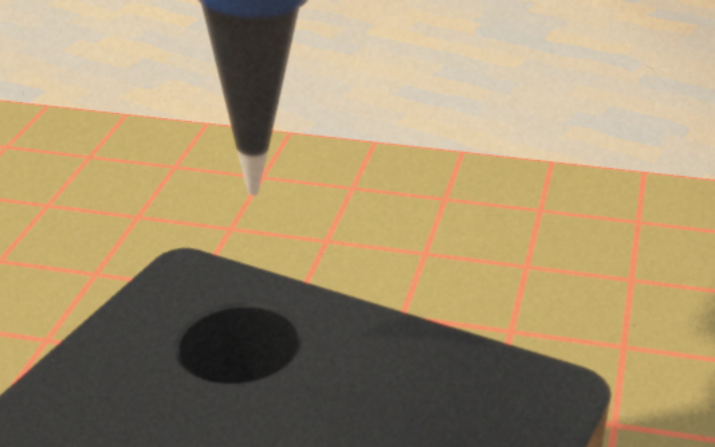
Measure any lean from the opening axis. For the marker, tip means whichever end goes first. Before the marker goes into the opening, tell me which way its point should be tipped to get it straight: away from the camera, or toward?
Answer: Toward
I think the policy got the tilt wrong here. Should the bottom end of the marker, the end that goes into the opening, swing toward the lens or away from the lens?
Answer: toward
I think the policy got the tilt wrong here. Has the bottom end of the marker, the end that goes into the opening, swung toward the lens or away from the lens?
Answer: away
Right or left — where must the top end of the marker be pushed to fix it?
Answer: It must be pushed to the left.
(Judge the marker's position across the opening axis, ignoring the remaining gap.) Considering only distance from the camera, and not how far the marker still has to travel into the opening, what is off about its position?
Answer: It is too close to the camera
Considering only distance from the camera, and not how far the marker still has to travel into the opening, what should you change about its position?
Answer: Move it farther from the camera
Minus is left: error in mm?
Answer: 6 mm
